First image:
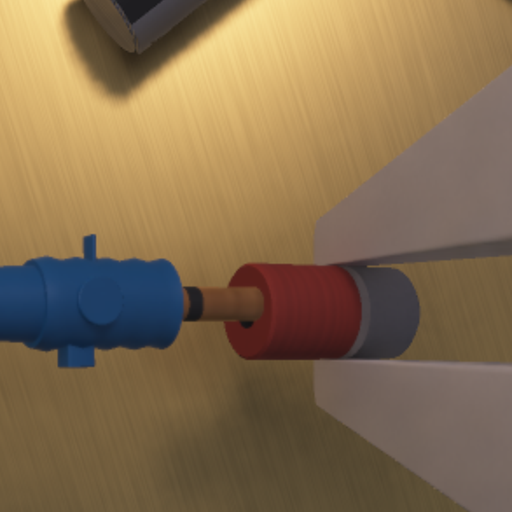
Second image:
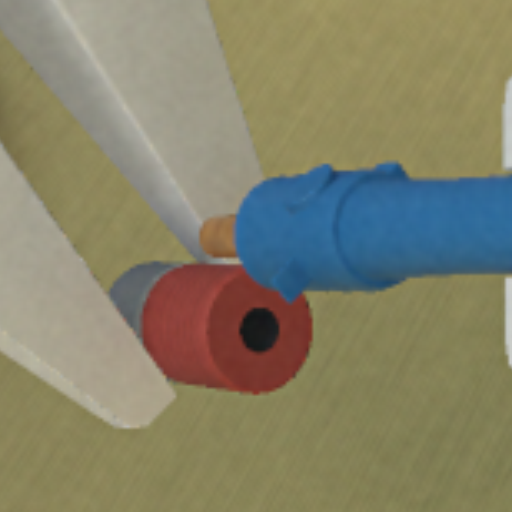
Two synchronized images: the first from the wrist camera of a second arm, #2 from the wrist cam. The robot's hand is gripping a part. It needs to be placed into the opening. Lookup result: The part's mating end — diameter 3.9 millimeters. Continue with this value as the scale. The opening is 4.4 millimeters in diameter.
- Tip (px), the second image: [216, 236]
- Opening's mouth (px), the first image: [246, 311]
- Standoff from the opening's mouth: 6.5 mm
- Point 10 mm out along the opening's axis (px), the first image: [177, 310]
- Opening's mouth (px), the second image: [259, 330]
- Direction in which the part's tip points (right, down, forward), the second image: [-0.42, 0.00, 0.91]
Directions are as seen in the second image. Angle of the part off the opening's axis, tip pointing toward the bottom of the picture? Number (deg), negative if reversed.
1
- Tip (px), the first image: [255, 304]
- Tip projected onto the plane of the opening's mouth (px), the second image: [183, 236]
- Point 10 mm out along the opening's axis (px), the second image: [313, 335]
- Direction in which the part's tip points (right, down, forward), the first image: [0.89, -0.01, 0.45]
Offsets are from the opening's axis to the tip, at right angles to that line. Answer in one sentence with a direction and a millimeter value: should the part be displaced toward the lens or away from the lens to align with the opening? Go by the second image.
It should be displaced 8.8 mm away from the lens.
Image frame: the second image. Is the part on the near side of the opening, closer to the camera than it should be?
Yes
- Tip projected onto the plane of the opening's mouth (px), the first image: [302, 304]
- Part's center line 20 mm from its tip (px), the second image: [331, 231]
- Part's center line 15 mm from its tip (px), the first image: [139, 304]
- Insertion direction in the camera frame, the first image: [0.90, 0.00, 0.43]
